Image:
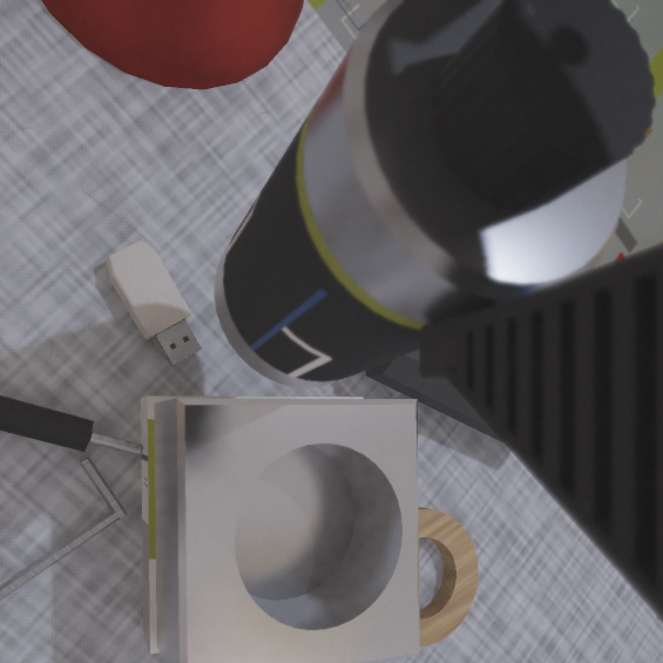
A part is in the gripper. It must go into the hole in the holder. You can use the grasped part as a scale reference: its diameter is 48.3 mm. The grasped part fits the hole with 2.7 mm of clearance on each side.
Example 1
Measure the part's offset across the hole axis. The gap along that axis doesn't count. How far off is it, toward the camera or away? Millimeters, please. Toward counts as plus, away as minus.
+10.3 mm
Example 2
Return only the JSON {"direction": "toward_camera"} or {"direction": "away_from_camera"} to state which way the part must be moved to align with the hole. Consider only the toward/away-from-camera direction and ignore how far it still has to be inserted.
{"direction": "away_from_camera"}
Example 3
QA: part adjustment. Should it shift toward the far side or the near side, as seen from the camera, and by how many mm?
Far side, 10.3 mm
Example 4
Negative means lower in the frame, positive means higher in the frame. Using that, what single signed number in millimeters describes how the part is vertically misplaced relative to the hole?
+65.8 mm
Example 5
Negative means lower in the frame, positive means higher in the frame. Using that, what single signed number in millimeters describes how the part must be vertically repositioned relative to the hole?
-65.8 mm
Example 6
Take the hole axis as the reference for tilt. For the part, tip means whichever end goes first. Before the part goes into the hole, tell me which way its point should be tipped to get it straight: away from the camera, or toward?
Toward
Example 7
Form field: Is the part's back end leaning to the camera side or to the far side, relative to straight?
The back end leans 2° to the camera side.
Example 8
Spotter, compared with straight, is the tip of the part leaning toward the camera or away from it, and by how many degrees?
Away from the camera, 2°
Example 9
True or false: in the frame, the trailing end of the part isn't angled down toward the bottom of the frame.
True
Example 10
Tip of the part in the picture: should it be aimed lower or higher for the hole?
higher
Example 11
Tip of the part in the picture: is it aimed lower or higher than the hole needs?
lower
